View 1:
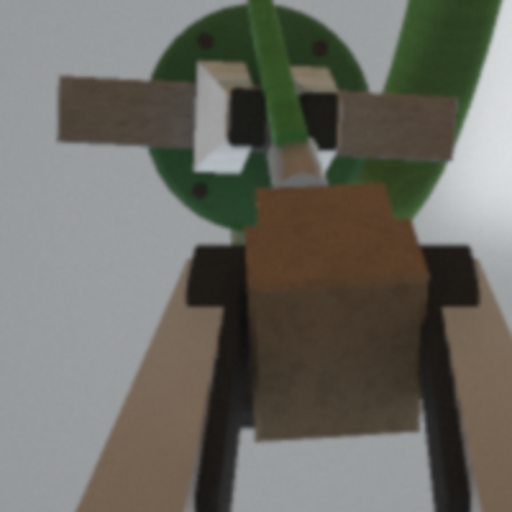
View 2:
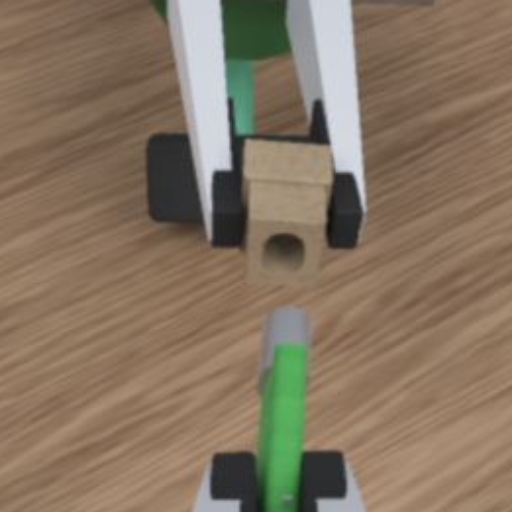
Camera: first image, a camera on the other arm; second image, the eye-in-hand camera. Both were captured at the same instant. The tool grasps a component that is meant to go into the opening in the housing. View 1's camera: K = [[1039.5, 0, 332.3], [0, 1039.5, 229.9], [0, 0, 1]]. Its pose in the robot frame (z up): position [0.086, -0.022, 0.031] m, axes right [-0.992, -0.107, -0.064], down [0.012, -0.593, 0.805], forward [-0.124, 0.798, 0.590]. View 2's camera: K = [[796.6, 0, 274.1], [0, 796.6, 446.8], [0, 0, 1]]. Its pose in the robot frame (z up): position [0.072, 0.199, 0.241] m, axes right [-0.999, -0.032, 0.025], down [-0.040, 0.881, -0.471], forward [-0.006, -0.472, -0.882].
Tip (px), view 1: (303, 203)
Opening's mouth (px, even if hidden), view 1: (320, 248)
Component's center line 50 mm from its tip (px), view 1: (274, 74)
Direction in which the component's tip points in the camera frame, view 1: [0.14, 0.53, -0.84]
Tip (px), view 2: (286, 327)
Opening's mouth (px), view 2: (283, 254)
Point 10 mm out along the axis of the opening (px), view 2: (283, 288)
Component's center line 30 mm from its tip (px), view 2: (277, 468)
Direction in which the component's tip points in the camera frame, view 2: [0.06, -0.84, 0.54]
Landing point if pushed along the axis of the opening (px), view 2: (286, 216)
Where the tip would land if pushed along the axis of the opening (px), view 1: (318, 313)
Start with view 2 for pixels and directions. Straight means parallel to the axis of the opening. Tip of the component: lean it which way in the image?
Left
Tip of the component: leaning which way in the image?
Right
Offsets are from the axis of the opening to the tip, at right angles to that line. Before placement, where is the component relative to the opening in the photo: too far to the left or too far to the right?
It's too far to the right.
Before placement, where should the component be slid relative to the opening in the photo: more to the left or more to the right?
It should be slid more to the left.
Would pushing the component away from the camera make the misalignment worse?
No
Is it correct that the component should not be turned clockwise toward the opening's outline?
Yes
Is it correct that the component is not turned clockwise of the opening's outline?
No
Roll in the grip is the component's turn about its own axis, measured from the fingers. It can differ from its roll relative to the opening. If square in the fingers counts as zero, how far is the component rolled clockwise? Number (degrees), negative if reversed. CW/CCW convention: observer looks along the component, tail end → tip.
12.0
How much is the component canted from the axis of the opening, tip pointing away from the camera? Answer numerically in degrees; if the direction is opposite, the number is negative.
-1.2
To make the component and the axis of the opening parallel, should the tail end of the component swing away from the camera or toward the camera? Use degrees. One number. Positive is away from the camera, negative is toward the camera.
-1.2
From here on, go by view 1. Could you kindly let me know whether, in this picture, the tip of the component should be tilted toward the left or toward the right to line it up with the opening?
The tip should be tilted toward the left.
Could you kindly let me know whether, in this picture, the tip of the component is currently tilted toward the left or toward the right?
The tip is tilted toward the right.
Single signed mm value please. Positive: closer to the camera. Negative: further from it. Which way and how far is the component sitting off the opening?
-10
